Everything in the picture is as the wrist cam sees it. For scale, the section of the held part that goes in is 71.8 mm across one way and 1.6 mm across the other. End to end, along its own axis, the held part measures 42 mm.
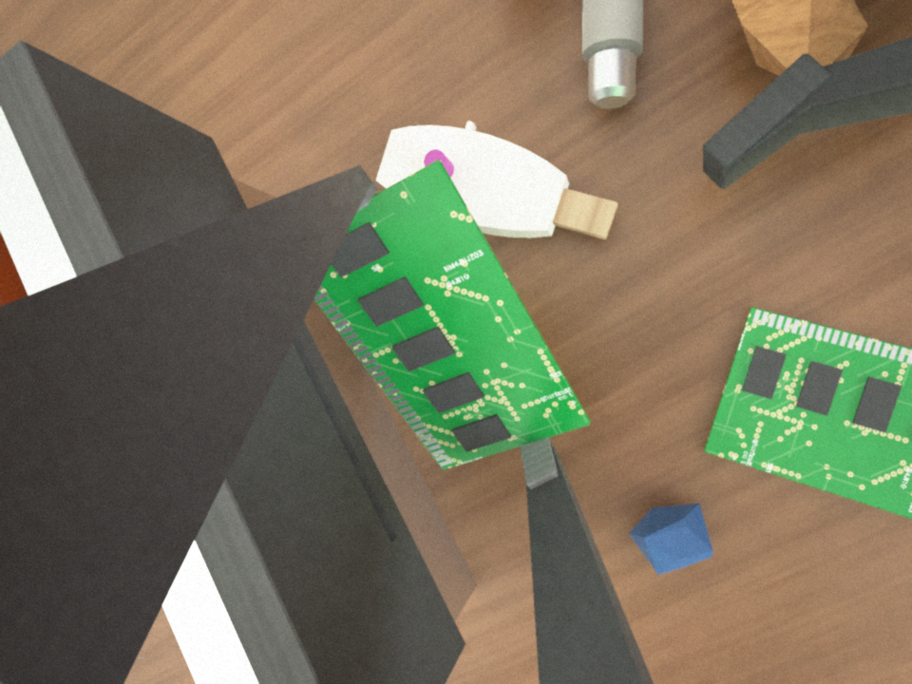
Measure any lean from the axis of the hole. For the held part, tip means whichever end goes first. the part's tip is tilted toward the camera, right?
no

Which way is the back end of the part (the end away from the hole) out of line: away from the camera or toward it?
Toward it

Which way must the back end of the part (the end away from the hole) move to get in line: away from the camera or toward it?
Away from the camera

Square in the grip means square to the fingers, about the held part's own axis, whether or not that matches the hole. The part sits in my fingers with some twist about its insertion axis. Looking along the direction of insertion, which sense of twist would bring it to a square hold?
Clockwise

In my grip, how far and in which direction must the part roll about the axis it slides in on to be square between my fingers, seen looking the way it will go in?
3° clockwise

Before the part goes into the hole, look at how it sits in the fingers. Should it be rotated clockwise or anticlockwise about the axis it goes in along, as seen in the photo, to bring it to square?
It should be rotated clockwise.

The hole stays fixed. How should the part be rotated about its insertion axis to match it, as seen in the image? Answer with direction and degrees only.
clockwise 32 degrees

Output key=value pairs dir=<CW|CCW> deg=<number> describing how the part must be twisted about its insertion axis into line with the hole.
dir=CW deg=32

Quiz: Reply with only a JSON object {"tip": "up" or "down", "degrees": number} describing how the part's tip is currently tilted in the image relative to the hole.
{"tip": "up", "degrees": 7}

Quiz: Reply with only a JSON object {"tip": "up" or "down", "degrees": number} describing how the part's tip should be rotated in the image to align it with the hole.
{"tip": "down", "degrees": 7}

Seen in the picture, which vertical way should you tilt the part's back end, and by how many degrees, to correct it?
Up, 7°

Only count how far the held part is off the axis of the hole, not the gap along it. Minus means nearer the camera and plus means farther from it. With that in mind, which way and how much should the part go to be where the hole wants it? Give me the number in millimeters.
-9 mm

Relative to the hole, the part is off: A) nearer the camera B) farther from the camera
B
